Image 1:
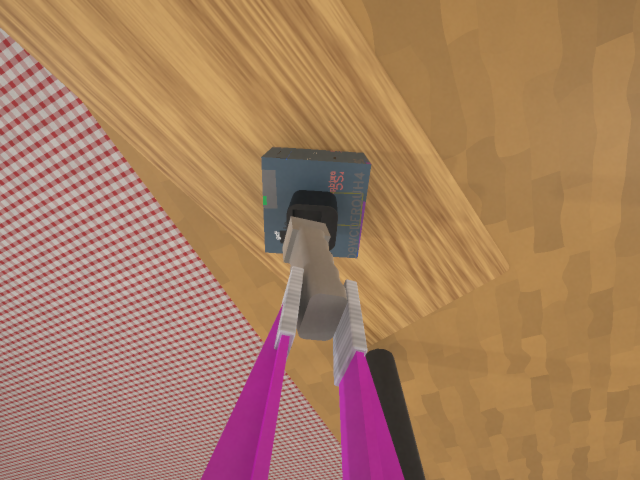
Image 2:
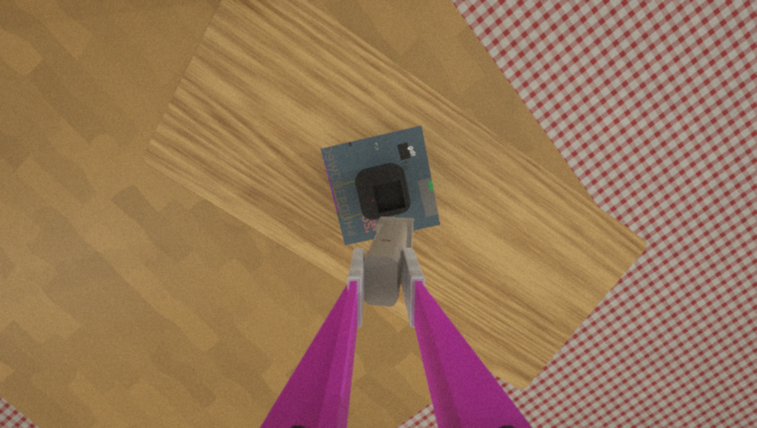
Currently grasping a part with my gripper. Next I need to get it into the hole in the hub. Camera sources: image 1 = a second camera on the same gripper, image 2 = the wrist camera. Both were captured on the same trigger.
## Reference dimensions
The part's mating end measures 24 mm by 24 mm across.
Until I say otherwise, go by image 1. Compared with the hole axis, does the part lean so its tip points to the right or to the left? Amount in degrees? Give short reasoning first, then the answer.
Tip at [303, 234]
50 mm back along its center line: [313, 277]
If it were straight, that would be at [296, 277]
The difference has a component of 16.6 px to the right
At about 1.89 px/mm, that's 16.6 / 1.89 = 8.8 mm
Its tail end leans asin(8.8 / 50) = 10° that way, so its tip points to the left
Answer: left, 10°

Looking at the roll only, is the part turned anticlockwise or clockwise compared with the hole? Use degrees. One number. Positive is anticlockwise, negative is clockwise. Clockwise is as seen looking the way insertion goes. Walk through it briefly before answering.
Across its tip, its midline runs from [287, 231] to [319, 237]
Matched to the hole, that would run from [286, 235] to [319, 234]
So it's rolled about 13° clockwise
Answer: -13

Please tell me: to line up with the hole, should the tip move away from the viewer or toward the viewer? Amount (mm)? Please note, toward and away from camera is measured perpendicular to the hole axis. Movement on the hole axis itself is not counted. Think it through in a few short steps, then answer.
Tip at [303, 234], hole at [306, 223]
Gap along the axis ≈ 59.7 mm
Pushed straight in, it lands at [308, 204]
Its miss has a component of 19.2 px toward the viewer
Scale that way ≈ 1.03 px/mm
Offset = 19.2 / 1.03 = 18.6 mm
Answer: away, 18.6 mm

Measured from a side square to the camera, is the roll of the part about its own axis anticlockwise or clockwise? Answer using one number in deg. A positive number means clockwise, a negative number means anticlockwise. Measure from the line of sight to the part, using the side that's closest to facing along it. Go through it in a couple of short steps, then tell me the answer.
Across its tip, its midline runs from [287, 231] to [319, 237]
Square to the camera, that would run from [287, 238] to [319, 231]
So it's rolled about 27° clockwise
Answer: 27

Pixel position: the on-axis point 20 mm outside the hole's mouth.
[305, 233]

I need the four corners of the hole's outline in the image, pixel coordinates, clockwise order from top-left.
[292, 209], [321, 211], [319, 237], [292, 235]

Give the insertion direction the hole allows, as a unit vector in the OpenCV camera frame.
[0.02, -0.47, 0.88]

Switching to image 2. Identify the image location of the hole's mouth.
[389, 196]

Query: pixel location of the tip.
[396, 232]

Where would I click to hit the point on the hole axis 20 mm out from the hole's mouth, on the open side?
[390, 200]

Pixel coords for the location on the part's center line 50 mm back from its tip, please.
[388, 258]

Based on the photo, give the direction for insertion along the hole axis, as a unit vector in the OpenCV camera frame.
[0.00, -0.18, 0.98]

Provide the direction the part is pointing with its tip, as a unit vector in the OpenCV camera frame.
[0.17, -0.22, 0.96]

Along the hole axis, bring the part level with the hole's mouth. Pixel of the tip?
[392, 216]

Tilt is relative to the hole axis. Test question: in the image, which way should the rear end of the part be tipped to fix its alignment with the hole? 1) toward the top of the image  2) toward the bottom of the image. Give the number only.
1

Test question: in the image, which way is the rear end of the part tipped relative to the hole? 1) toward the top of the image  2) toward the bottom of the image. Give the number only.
2

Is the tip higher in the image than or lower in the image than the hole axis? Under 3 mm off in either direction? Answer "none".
lower

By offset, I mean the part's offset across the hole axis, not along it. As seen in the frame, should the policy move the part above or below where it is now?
Above
